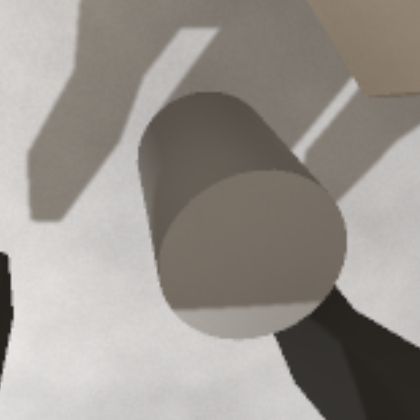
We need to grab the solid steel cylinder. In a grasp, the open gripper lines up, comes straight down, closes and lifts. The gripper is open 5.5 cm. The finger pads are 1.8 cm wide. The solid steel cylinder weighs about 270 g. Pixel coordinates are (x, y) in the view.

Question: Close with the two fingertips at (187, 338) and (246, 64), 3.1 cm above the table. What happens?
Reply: It's held firmly, and lifts cleanly.
